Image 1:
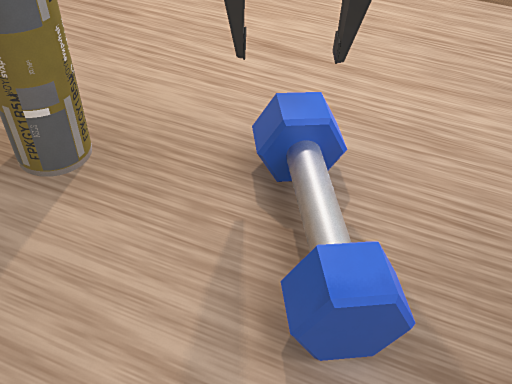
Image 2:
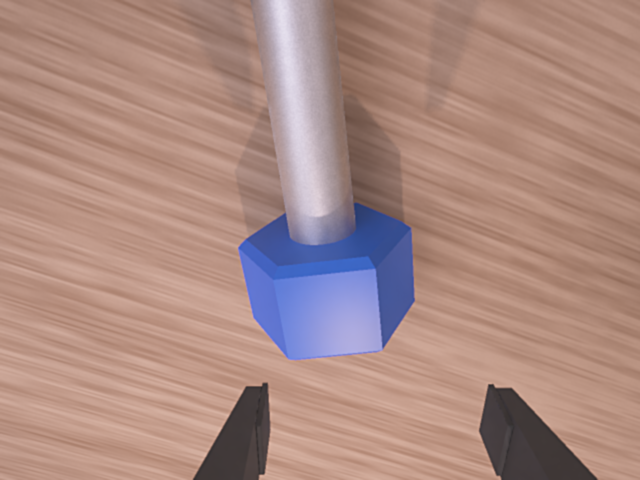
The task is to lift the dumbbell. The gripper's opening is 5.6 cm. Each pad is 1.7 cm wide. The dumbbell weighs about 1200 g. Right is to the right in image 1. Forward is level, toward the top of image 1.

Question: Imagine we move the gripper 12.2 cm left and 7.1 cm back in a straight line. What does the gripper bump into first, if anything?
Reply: Nothing
